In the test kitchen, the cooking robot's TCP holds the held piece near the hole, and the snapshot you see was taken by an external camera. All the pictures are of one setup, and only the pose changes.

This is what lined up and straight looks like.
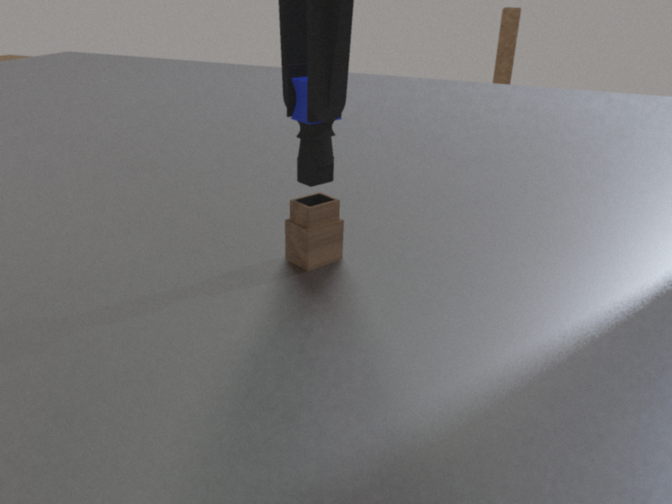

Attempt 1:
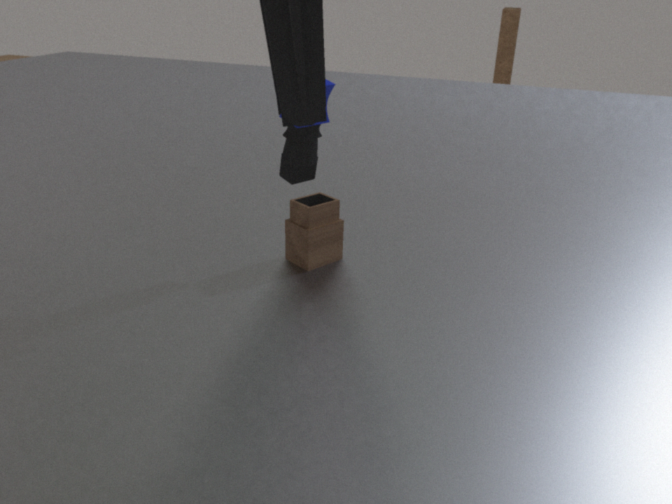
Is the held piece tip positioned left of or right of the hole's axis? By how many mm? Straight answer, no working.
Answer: Left, 11 mm
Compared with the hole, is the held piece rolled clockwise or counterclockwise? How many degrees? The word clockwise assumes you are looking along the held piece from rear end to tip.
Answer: Clockwise, 0.5 degrees
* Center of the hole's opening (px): (314, 199)

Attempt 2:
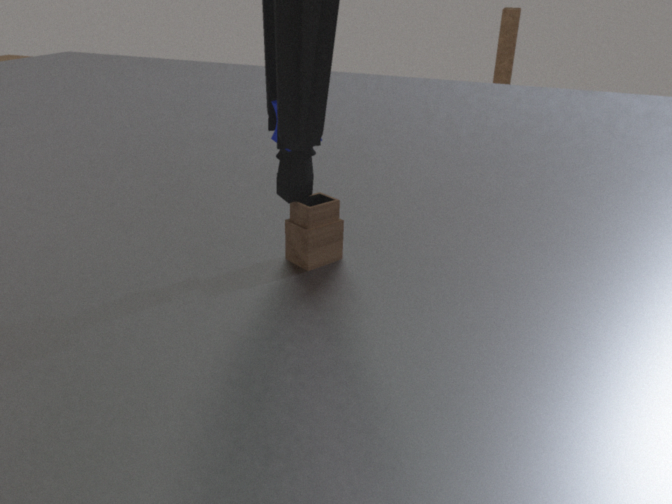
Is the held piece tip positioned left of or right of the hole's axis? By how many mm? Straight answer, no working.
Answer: Left, 12 mm
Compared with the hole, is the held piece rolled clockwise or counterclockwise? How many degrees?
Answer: Clockwise, 1.7 degrees
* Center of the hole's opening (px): (314, 199)
